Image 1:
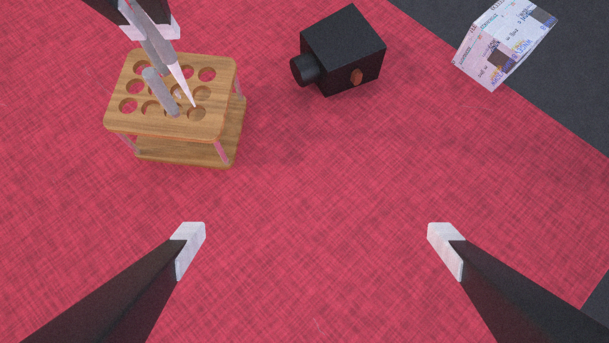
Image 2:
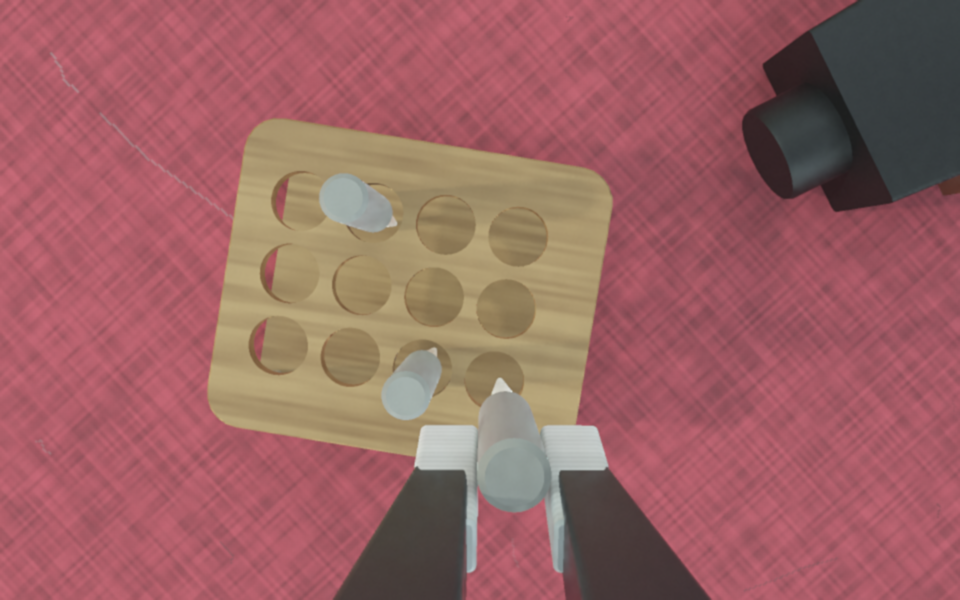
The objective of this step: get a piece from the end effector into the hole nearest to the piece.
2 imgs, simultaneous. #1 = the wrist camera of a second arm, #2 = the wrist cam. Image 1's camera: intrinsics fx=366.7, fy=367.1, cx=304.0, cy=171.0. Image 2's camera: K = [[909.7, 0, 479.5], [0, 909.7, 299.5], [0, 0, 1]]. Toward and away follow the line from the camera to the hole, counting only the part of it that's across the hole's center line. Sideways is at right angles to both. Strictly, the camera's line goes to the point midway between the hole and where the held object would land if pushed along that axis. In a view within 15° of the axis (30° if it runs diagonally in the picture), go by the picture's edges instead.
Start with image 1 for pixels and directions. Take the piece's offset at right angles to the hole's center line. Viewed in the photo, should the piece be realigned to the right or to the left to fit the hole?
Left
